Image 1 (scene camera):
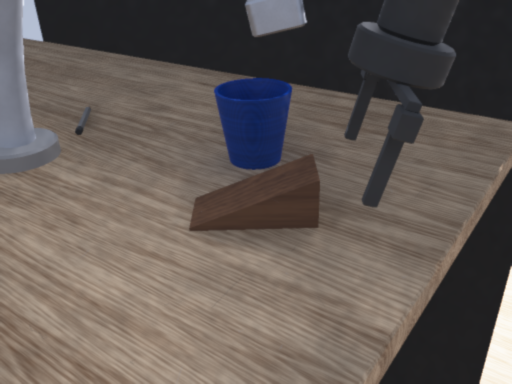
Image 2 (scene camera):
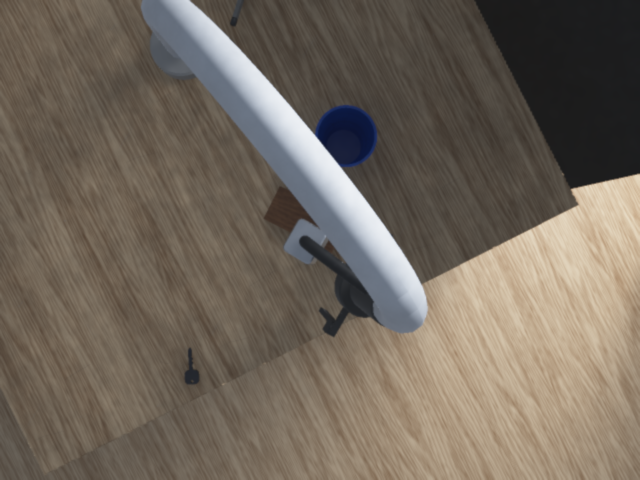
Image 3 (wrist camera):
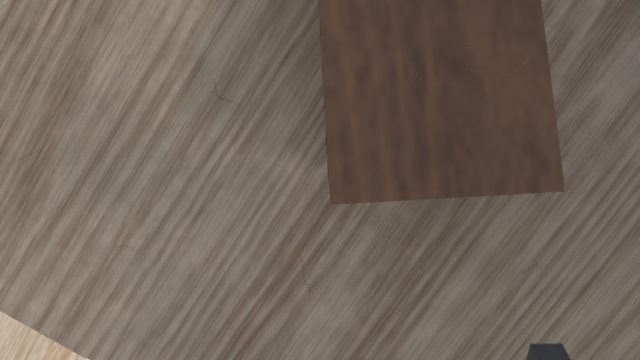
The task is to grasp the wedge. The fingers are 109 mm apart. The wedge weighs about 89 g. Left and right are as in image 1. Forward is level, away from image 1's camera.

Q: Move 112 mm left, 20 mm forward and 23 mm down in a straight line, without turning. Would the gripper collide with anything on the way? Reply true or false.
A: false
